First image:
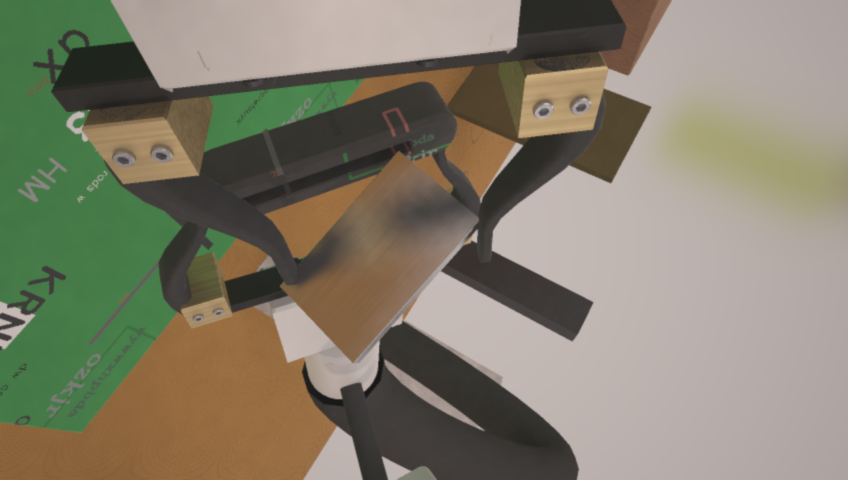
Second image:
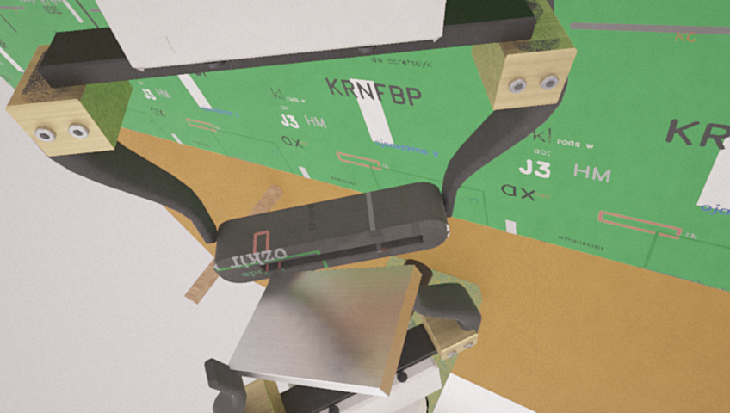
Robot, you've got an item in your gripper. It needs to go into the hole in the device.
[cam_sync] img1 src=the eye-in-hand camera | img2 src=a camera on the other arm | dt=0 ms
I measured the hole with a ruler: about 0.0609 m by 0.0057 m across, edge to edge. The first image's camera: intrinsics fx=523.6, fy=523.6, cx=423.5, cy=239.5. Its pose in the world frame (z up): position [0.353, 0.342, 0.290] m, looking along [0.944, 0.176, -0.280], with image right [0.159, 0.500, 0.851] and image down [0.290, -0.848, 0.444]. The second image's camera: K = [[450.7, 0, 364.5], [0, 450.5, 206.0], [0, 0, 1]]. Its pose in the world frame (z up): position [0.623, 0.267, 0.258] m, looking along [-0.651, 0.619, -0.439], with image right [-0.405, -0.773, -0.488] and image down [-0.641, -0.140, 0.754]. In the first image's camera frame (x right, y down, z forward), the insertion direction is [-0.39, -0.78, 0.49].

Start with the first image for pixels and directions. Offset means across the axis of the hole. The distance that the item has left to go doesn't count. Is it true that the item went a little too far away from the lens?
Yes
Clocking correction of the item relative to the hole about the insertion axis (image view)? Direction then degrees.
CW 21 deg
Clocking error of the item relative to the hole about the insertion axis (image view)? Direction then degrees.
CCW 21 deg
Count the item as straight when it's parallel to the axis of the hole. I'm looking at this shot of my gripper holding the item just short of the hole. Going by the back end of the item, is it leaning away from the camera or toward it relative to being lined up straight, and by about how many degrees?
Away from the camera, 8°
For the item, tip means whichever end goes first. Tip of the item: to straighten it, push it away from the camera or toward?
Away
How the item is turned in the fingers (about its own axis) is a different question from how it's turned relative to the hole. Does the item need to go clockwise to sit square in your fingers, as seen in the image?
Yes
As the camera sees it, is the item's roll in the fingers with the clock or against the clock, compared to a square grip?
against the clock
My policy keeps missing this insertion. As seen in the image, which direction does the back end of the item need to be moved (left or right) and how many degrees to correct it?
Left, 22 degrees
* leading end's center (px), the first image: x=341, y=220
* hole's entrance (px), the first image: x=327, y=176
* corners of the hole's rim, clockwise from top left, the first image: x=235, y=202, x=410, y=141, x=411, y=152, x=241, y=212
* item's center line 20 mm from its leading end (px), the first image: x=382, y=258
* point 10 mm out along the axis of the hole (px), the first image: x=336, y=198
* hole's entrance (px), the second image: x=341, y=254
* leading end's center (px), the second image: x=339, y=273
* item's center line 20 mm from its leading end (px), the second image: x=318, y=327
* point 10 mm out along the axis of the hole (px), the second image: x=343, y=279
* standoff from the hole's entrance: 12.3 mm
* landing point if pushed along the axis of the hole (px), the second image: x=337, y=242
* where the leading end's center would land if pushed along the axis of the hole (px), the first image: x=330, y=193
